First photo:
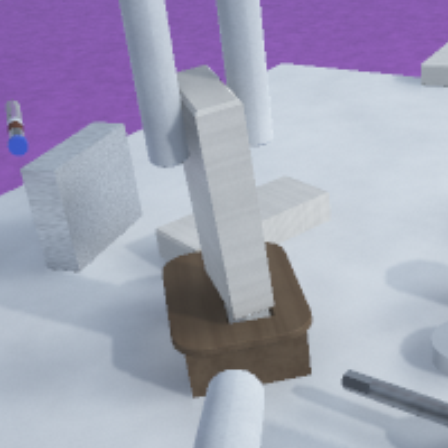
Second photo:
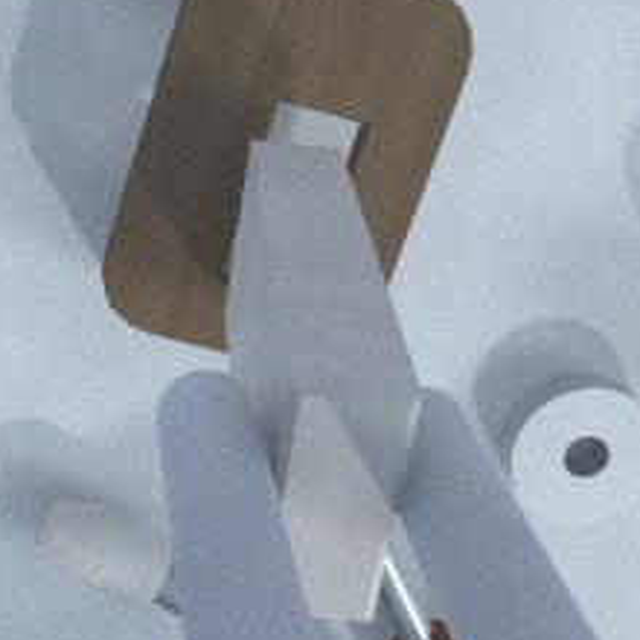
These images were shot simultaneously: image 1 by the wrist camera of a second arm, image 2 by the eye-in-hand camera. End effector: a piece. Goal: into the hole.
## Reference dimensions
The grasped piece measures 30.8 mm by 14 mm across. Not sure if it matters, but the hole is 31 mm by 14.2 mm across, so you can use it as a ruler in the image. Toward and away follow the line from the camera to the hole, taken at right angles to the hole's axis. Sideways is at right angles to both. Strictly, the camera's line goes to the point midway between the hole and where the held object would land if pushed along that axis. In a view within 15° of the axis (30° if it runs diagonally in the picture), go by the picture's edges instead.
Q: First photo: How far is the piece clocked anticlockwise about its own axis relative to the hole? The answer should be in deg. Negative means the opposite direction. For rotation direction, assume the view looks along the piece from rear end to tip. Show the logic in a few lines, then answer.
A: Across its tip, its midline runs from (223,295) to (255,284)
Matched to the hole, that would run from (222,293) to (256,286)
So it's rolled about 11° anticlockwise
=> 11
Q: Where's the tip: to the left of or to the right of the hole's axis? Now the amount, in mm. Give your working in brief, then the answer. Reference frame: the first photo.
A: Tip at (239,290), hole at (243,295)
Gap along the axis ≈ 4.6 mm
Pushed straight in, it lands at (241,301)
Its miss has a component of 3.4 px to the left
Scale that way ≈ 2.89 px/mm
Offset = 3.4 / 2.89 = 1.2 mm
=> 1.2 mm left
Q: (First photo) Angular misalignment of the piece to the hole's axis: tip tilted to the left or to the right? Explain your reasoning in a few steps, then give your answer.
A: Tip at (239,290)
50 mm back along its center line: (215,162)
If it were straight, that would be at (219,152)
The difference has a component of 5.6 px to the left
At about 3.25 px/mm, that's 5.6 / 3.25 = 1.7 mm
Its rear end leans asin(1.7 / 50) = 2° that way, so its tip points to the right
=> Right
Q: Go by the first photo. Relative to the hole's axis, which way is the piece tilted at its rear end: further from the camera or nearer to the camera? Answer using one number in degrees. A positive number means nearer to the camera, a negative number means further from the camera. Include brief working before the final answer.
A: Tip at (239,290)
50 mm back along its center line: (215,162)
If it were straight, that would be at (219,152)
The difference has a component of 7.7 px nearer to the camera
At about 1.16 px/mm, that's 7.7 / 1.16 = 6.6 mm
Its rear end leans asin(6.6 / 50) = 8° that way, so its tip points further from the camera
=> 8
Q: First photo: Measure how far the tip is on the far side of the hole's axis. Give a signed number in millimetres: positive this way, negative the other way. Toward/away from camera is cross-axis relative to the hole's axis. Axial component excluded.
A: -3.9
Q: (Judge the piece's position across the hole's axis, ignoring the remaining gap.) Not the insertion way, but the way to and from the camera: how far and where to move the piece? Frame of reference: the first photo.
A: 3.9 mm farther from the camera
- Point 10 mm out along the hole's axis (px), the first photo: (240,270)
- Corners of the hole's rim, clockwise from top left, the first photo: (218,278), (256,271), (271,314), (229,322)
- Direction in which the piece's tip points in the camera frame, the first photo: [0.10, 0.79, 0.61]
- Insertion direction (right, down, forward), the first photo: [0.09, 0.86, 0.50]
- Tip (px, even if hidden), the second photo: (280,230)
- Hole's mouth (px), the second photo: (292,202)
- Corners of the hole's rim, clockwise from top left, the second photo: (280,102), (364,125), (302,299), (221,277)
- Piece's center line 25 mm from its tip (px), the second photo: (294,302)
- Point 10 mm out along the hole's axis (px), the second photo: (302,221)
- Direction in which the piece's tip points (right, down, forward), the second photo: [0.07, -0.39, 0.92]
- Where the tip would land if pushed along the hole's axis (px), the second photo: (276,222)
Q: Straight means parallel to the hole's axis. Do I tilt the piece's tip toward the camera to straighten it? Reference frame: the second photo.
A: No.
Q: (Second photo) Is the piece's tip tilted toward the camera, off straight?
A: Yes.
